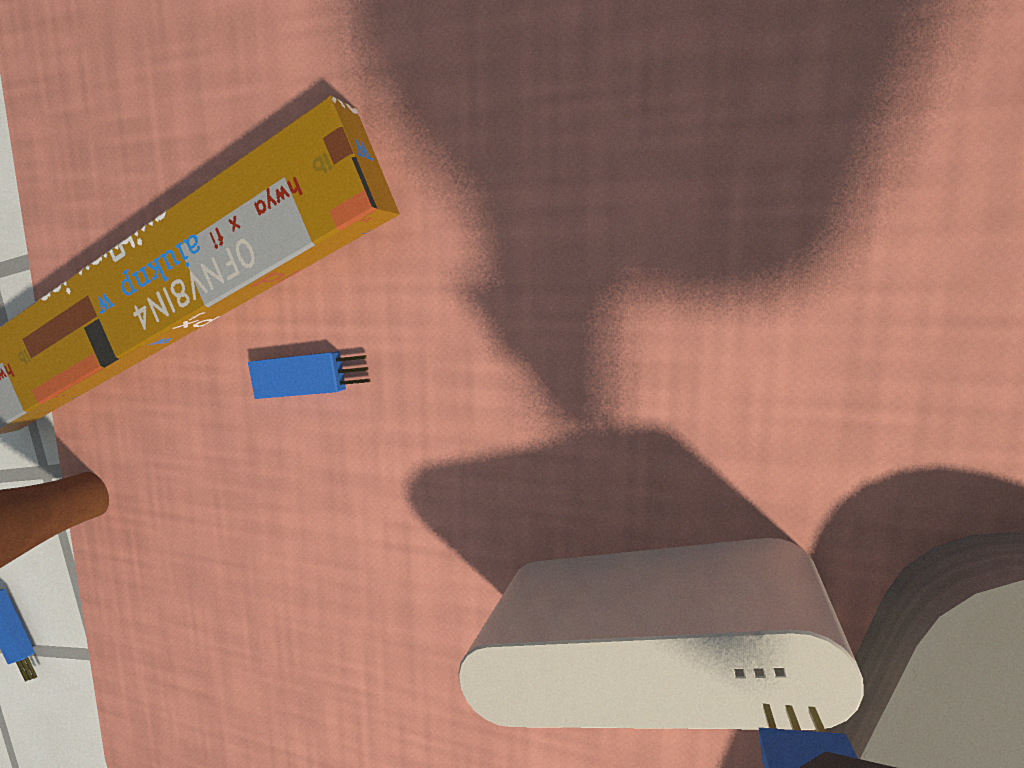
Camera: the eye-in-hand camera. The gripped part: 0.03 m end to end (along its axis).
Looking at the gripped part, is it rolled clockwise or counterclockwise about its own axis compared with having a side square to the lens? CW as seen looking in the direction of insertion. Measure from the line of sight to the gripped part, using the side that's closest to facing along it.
Clockwise
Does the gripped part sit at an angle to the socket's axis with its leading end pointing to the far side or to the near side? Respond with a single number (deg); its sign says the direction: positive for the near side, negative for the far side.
-9
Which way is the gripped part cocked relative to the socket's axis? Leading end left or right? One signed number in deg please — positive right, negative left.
-4
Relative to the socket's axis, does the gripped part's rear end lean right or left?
Right
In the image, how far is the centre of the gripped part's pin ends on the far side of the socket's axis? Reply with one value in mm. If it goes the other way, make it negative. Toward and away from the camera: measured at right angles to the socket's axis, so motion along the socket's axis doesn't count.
-0.2
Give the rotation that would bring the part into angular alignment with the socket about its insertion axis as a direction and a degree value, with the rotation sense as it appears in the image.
anticlockwise 7 deg
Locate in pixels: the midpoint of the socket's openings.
(759, 673)
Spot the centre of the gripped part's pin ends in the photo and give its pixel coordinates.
(788, 708)
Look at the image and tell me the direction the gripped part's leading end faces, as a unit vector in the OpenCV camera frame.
[0.28, 0.01, 0.96]
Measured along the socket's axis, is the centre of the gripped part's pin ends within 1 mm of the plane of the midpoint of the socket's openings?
No
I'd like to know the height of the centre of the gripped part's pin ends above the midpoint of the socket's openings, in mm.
6.8
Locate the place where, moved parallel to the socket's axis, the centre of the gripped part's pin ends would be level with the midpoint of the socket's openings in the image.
(780, 671)
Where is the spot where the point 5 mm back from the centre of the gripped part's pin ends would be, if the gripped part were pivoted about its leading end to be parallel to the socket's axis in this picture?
(795, 739)
